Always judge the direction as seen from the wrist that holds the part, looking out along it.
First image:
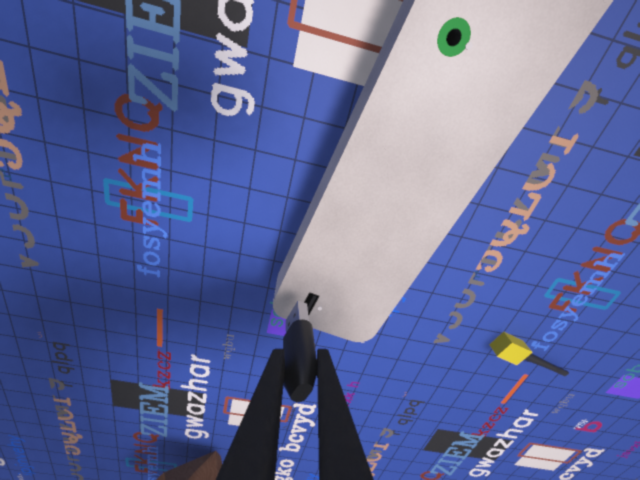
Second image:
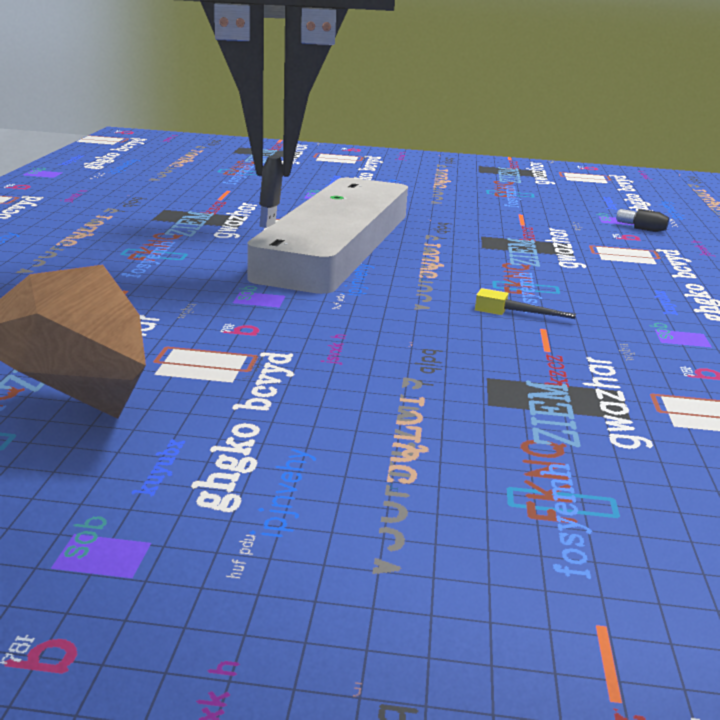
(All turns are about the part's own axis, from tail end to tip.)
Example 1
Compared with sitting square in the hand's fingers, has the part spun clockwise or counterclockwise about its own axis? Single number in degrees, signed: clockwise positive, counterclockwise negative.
27.7
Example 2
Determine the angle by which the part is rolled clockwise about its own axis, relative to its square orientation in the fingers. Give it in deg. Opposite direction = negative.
27.7
